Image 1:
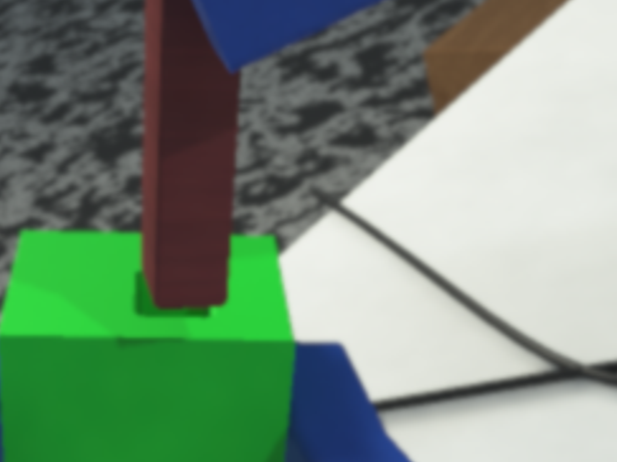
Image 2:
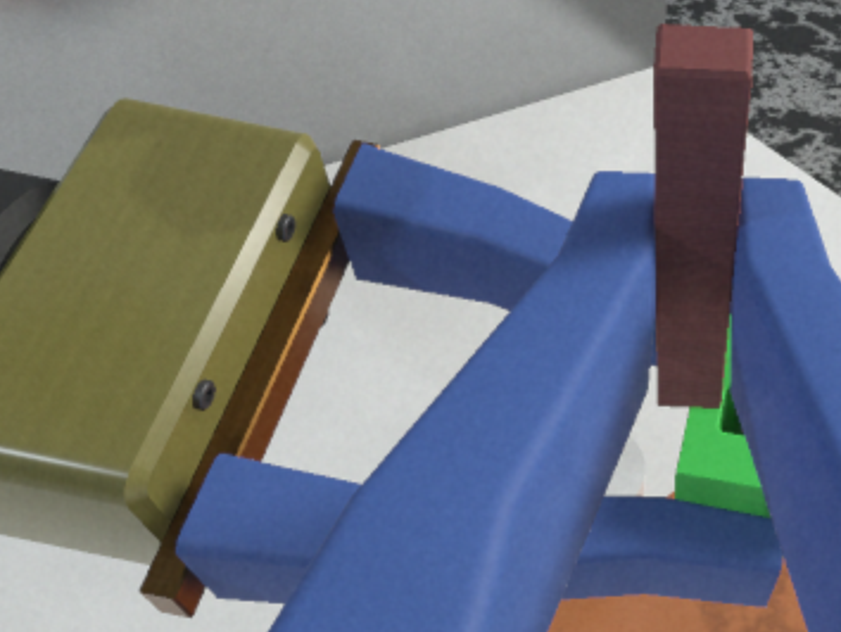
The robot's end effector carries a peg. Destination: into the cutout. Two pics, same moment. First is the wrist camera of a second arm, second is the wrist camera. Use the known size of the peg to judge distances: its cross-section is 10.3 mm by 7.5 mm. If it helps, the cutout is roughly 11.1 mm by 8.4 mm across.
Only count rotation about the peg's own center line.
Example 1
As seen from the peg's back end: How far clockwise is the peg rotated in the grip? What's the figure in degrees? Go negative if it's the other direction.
0.0
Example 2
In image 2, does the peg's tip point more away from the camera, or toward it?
Away
